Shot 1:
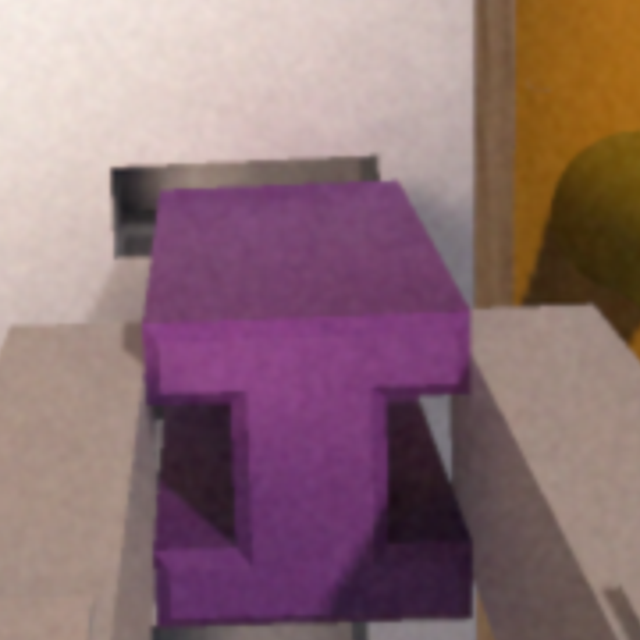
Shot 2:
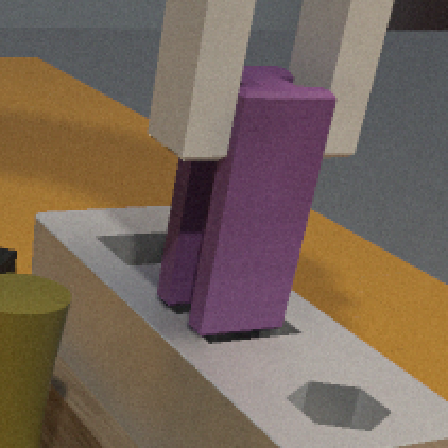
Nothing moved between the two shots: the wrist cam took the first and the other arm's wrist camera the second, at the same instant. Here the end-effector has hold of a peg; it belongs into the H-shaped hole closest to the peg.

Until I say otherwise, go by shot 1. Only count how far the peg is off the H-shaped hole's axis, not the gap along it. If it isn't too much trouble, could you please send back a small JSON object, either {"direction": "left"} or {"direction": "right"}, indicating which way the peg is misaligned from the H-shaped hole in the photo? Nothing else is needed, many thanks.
{"direction": "right"}

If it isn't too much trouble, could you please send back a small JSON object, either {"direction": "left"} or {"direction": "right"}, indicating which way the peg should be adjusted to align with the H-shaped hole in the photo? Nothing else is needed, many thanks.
{"direction": "left"}

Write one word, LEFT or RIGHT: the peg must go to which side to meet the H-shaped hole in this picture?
LEFT

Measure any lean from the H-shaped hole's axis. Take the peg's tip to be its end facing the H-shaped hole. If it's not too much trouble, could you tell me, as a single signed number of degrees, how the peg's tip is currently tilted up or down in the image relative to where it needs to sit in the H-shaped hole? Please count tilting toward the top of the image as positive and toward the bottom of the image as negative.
-2°
